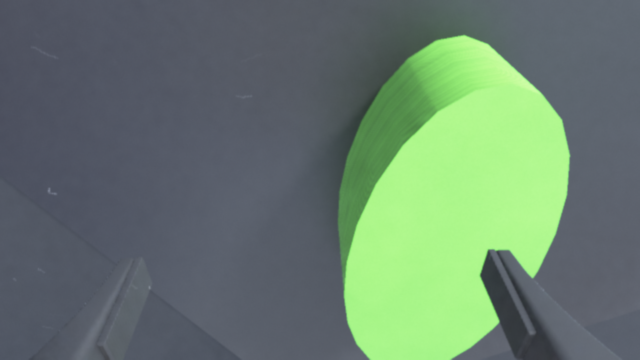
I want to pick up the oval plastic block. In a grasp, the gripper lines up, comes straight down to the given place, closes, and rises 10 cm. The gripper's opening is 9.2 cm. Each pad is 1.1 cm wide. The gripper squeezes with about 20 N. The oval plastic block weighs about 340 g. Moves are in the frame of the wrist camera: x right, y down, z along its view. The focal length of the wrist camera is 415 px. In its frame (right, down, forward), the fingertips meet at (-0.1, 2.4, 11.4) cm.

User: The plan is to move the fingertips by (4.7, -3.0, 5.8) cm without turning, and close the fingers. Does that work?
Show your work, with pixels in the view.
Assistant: Open fingertips: (319, 167) and (540, 163)
Their height above the table: 1.0 cm
Way in: clear.
The fingers overlap it by 3.4 cm from their tips.
Width at the pads: 7.1 cm
Once gripped, the pads press on it about 10° from head-on.
Weight: about 340 g
Center of mass: (430, 227), 2.4 cm horizontally from the middle of where it's gripped
The pads can hold that.
Answer: Yes.
